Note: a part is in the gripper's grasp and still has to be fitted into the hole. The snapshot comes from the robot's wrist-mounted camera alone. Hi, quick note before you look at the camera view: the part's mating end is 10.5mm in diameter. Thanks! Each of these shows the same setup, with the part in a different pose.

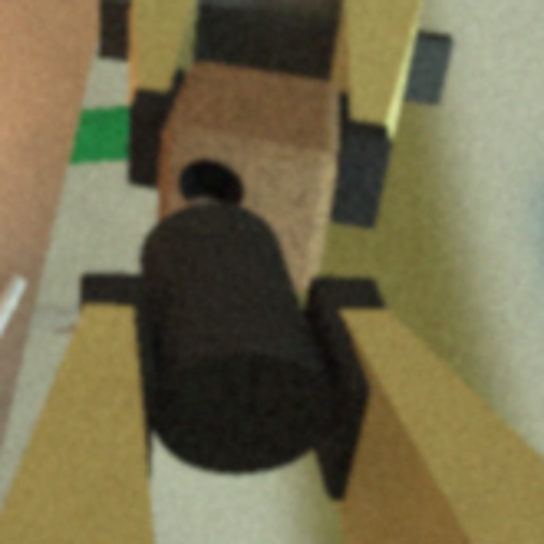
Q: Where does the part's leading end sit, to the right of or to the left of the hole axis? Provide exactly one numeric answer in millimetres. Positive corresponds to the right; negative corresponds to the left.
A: 0.2
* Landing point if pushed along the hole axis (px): (211, 189)

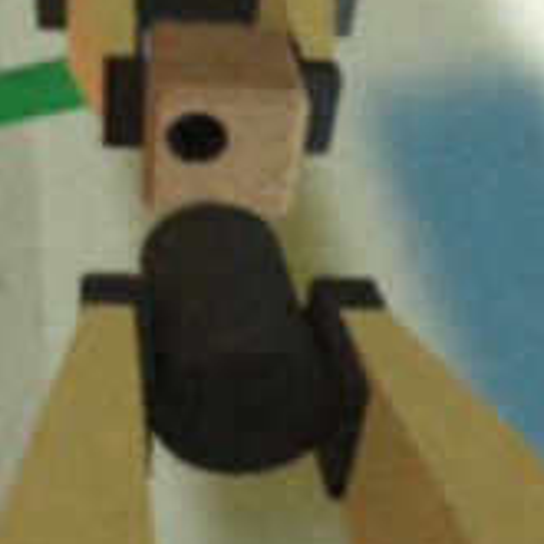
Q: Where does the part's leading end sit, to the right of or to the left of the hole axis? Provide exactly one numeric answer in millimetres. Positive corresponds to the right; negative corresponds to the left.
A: -0.2
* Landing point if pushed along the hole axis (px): (196, 149)

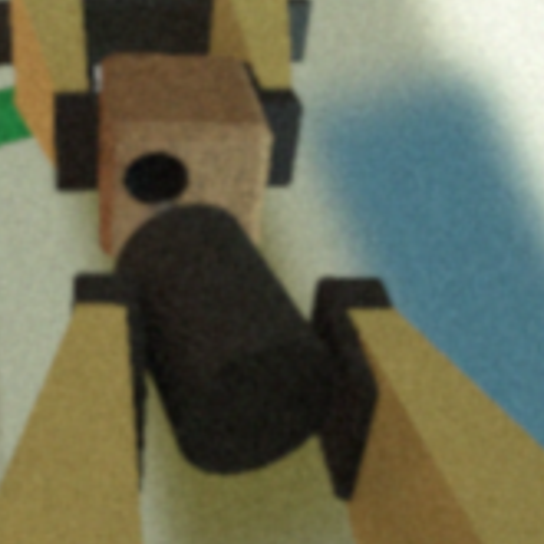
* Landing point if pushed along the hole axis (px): (157, 188)

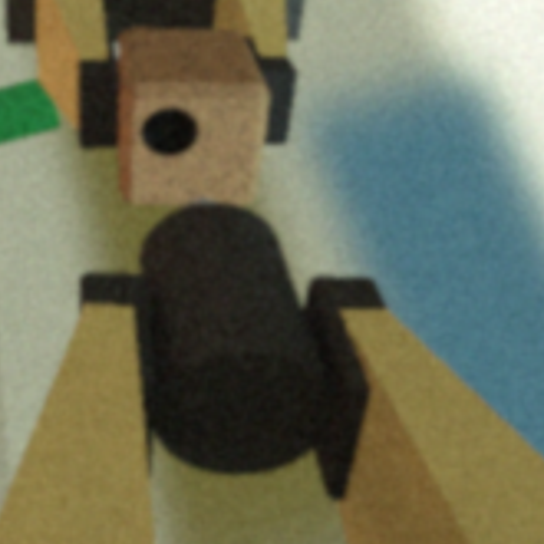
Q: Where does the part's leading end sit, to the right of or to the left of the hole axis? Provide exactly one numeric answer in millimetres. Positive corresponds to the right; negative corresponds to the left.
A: 2.7
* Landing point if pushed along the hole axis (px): (181, 123)

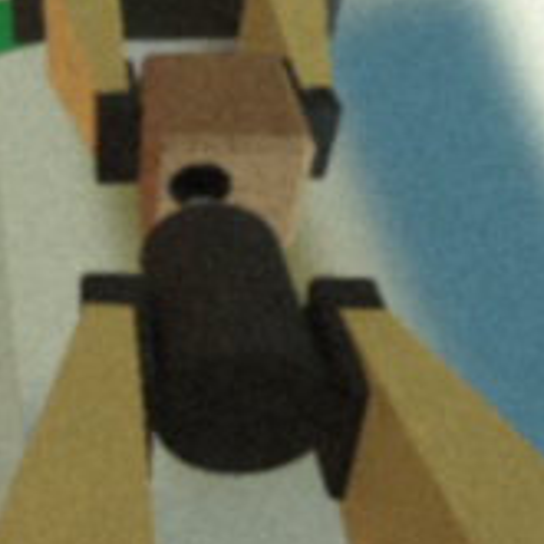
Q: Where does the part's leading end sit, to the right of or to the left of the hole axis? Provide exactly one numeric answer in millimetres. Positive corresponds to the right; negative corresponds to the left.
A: -0.7
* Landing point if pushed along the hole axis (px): (193, 172)

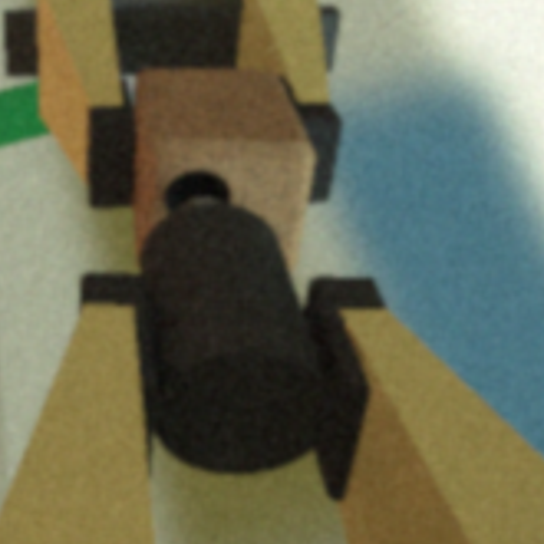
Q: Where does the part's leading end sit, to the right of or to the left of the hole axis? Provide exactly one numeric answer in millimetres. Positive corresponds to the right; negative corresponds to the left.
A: 0.0
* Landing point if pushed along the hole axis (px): (197, 197)

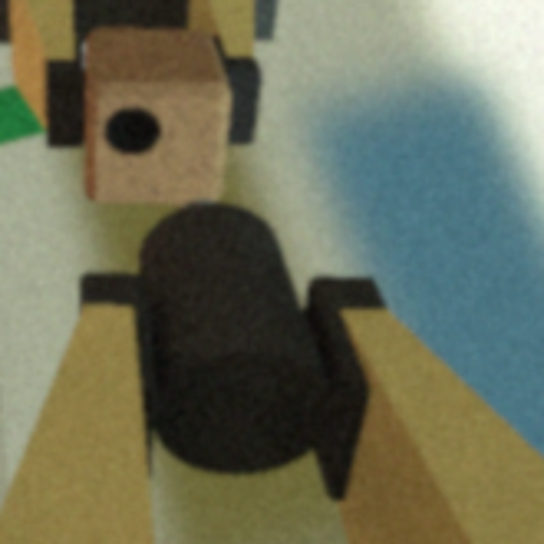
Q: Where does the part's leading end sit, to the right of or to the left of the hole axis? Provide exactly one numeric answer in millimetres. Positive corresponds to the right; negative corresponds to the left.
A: 10.0
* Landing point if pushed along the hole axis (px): (180, 122)

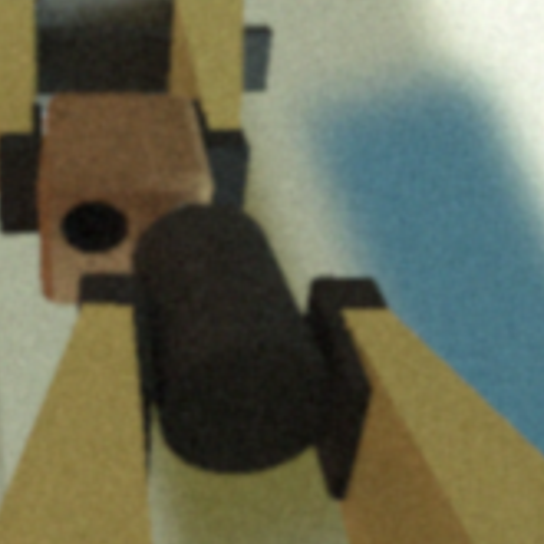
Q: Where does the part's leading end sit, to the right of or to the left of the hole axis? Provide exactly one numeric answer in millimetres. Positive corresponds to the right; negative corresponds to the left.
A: 16.0
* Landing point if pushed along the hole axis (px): (186, 213)
